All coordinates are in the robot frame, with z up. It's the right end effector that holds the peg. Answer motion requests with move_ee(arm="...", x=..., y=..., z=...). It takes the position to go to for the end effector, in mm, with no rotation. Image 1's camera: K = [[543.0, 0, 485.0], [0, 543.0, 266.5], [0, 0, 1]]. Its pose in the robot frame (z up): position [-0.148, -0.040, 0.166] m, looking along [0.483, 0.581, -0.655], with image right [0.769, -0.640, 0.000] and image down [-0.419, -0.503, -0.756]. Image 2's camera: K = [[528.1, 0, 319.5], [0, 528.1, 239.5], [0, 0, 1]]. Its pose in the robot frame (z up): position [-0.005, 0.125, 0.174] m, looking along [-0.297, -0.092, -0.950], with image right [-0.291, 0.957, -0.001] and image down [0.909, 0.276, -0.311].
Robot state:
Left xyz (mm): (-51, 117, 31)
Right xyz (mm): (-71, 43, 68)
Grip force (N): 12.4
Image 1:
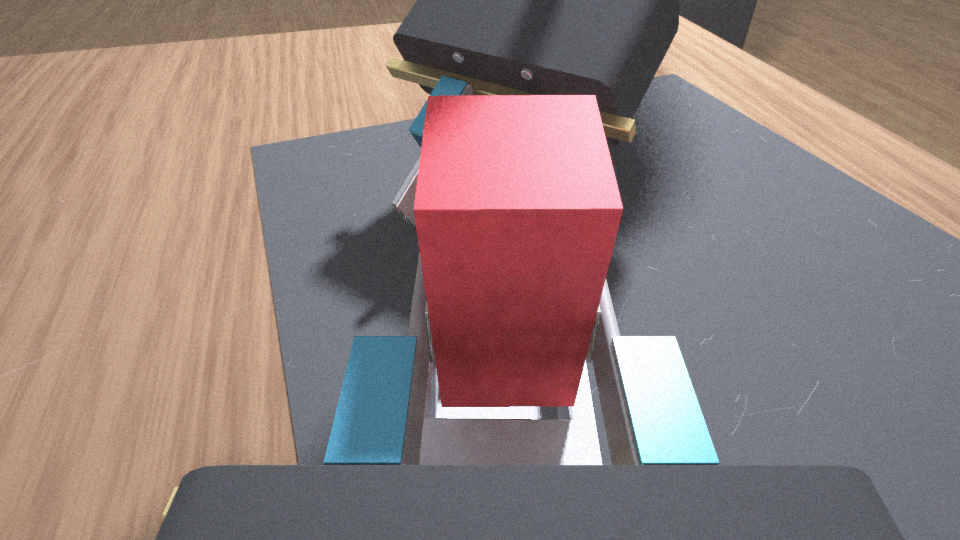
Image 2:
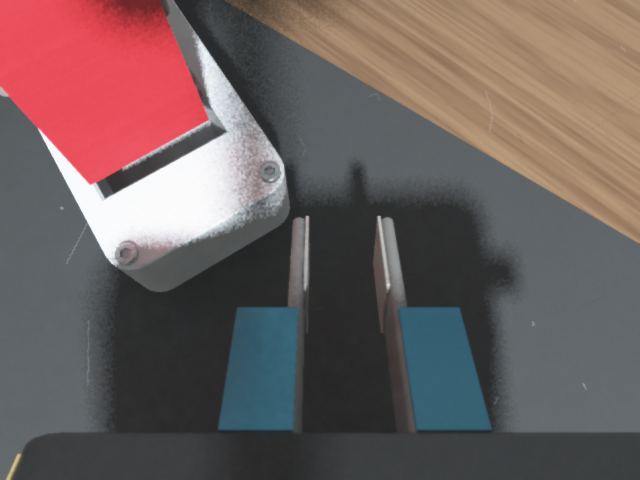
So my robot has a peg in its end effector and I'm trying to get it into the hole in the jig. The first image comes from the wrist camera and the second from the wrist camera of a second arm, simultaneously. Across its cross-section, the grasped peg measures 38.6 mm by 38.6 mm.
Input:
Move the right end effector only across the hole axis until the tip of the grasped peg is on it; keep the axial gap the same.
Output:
move_ee(arm="right", x=-73, y=44, z=68)

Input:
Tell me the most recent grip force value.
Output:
12.4 N
